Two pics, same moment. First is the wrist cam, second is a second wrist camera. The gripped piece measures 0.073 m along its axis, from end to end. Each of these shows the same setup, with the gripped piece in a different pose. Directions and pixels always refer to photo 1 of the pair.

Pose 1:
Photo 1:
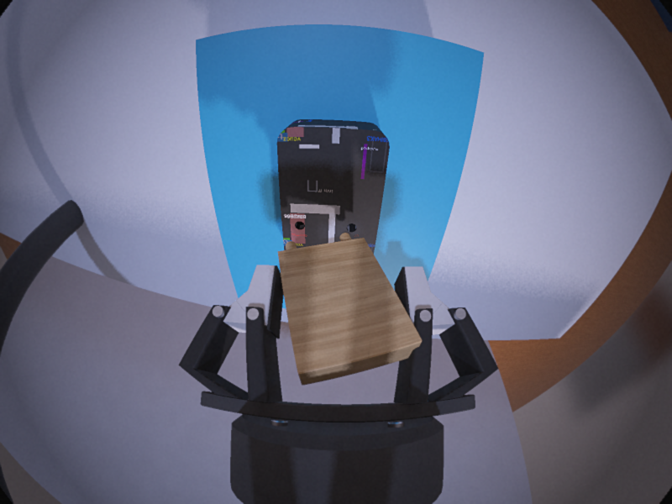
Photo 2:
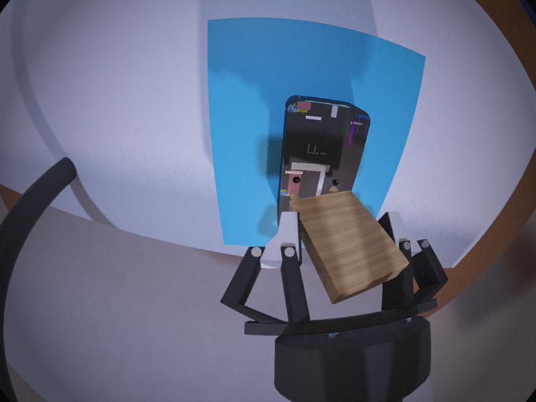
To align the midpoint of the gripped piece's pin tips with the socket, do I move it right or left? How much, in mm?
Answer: 3.4 mm right

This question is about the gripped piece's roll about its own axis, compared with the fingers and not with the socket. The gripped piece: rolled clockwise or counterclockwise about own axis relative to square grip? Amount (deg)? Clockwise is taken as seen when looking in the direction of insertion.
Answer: 0°

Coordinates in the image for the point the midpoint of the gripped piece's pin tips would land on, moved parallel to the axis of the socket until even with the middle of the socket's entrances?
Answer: [319, 229]

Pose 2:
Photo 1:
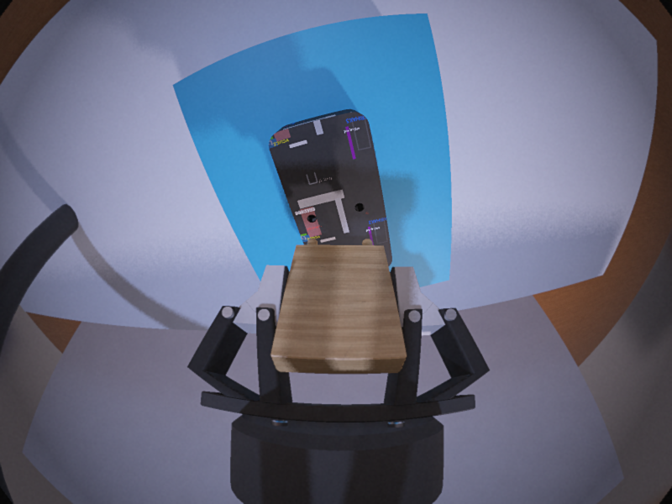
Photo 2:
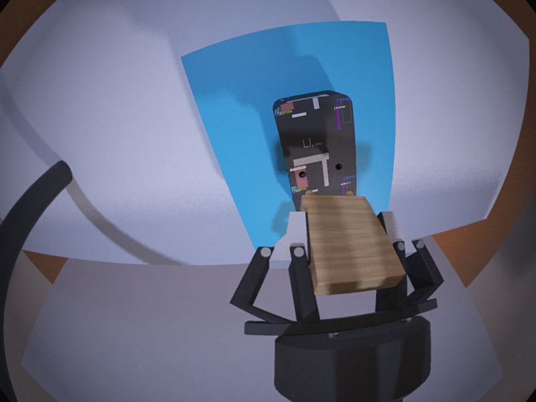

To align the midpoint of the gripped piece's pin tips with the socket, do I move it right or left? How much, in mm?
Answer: 1.0 mm left

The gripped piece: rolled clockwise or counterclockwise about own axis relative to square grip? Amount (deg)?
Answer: 0°

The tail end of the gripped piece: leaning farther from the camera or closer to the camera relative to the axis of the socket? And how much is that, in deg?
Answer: 0°

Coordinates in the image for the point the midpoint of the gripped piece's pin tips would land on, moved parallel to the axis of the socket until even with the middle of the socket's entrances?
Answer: [338, 222]
